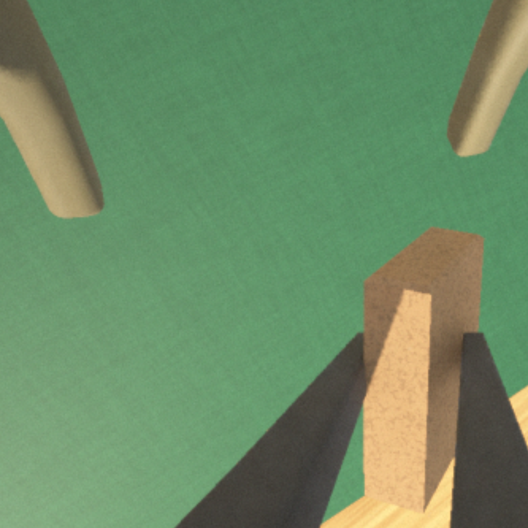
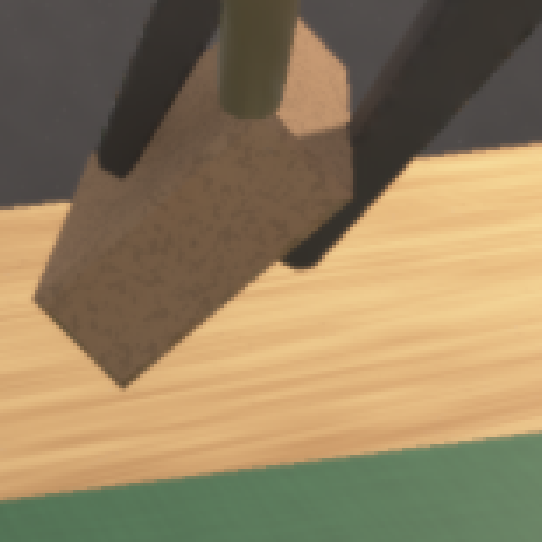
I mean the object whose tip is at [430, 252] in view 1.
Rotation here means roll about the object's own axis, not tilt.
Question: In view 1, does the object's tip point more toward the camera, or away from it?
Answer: Toward

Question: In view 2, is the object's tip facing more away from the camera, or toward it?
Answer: Toward

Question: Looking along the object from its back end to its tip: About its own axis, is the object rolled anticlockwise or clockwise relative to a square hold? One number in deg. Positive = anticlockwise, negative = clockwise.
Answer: 18
